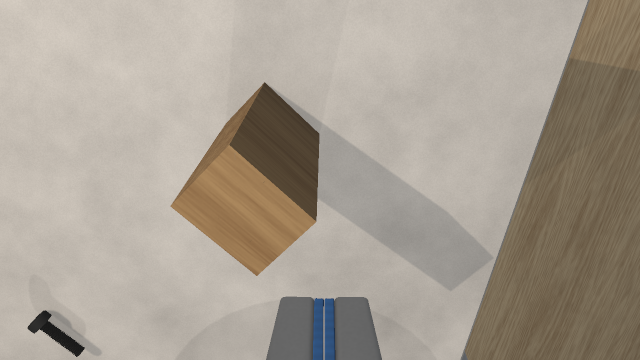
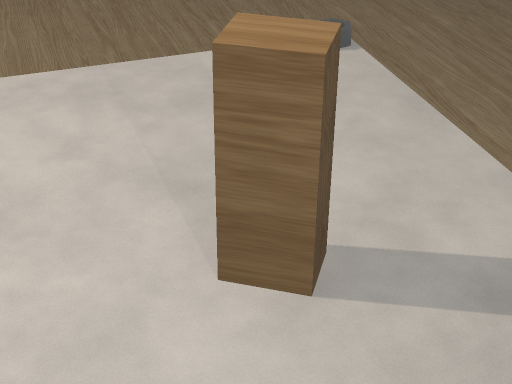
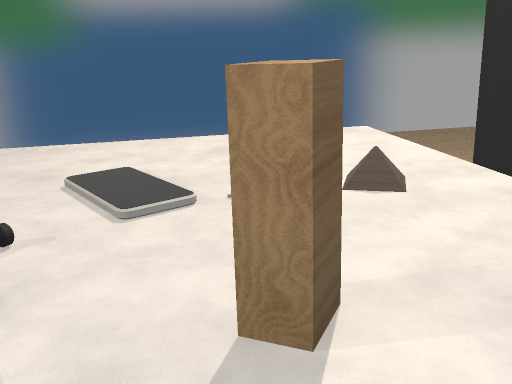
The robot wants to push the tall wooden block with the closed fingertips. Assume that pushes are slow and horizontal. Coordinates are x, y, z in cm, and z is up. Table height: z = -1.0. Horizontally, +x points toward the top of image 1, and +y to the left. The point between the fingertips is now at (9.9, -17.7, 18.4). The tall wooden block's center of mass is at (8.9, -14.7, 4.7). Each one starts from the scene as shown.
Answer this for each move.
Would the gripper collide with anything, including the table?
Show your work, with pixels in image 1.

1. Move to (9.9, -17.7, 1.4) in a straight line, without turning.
Path of the gripper's tip: (324, 335) to (324, 123)
Height above the table: 19.4 cm to 2.4 cm
After 8.0 cm, a finger hits the tall wooden block at (311, 216).
Answer: Yes.

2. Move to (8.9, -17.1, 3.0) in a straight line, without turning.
Path of the gripper's tip: (324, 335) to (312, 150)
Height above the table: 19.4 cm to 4.0 cm
After 8.0 cm, a finger hits the tall wooden block at (308, 228).
Answer: Yes.

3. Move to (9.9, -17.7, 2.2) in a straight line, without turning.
Path of the gripper's tip: (324, 335) to (324, 127)
Height above the table: 19.4 cm to 3.2 cm
After 8.0 cm, a finger hits the tall wooden block at (311, 216).
Answer: Yes.
